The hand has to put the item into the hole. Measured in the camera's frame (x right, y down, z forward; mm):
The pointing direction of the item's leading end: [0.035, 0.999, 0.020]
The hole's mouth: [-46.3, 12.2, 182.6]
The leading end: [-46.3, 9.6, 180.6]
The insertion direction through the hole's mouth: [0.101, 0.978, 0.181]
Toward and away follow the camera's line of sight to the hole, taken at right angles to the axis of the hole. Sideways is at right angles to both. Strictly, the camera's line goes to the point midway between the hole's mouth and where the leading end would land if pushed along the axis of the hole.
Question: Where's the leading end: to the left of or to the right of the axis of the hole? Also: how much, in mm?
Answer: 0.1 mm left

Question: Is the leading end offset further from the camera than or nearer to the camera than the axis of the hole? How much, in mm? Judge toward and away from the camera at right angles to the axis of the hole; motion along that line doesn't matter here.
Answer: 1.5 mm nearer

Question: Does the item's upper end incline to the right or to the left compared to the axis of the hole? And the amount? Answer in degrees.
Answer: 6 degrees right

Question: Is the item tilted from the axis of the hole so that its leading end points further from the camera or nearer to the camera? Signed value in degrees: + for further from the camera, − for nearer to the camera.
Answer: -8
